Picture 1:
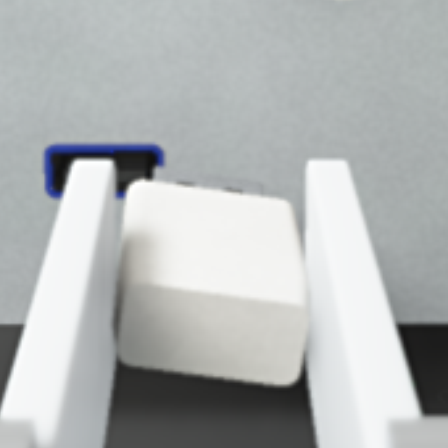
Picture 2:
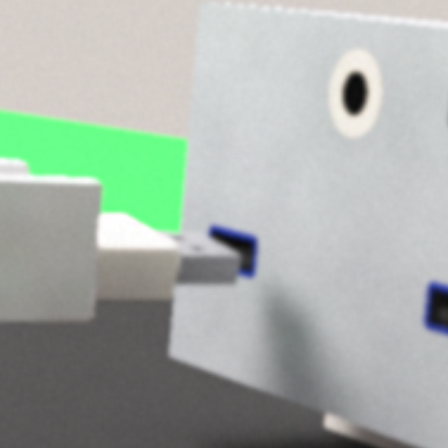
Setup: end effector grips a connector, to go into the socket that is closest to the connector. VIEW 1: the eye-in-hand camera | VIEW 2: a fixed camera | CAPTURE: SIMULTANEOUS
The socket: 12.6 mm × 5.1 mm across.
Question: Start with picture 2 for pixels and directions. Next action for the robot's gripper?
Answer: Roll the connector 9 degrees anticlockwise, as seen from its rear end. Move the connector 1 mm toward the top of the picture and 12 mm further from the camera. Then push it straight in.
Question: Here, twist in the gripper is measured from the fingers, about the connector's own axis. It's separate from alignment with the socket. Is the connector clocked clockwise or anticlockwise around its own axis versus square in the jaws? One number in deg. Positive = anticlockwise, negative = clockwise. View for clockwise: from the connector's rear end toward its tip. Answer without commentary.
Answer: -9
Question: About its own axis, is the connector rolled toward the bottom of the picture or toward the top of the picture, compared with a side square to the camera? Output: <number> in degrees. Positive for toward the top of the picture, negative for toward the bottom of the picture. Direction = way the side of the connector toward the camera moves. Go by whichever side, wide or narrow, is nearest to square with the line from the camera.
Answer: -17
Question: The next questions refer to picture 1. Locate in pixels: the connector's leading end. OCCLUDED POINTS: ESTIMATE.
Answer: x=205, y=192
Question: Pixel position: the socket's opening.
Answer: x=104, y=171
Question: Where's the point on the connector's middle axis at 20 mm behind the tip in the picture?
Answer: x=208, y=253
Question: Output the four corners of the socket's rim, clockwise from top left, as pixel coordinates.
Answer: x=50, y=150, x=157, y=150, x=158, y=192, x=51, y=192
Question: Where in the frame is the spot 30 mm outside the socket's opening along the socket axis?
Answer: x=87, y=258
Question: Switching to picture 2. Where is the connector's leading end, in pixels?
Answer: x=217, y=258
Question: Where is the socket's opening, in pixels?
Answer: x=231, y=251
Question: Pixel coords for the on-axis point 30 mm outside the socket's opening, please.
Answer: x=61, y=249
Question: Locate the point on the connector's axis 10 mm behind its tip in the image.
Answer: x=160, y=257
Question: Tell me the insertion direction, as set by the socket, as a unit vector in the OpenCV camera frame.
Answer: [0.83, -0.02, 0.55]
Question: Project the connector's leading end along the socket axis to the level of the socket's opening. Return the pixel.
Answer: x=275, y=258
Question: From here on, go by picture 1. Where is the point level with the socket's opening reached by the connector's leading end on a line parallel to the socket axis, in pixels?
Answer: x=205, y=166
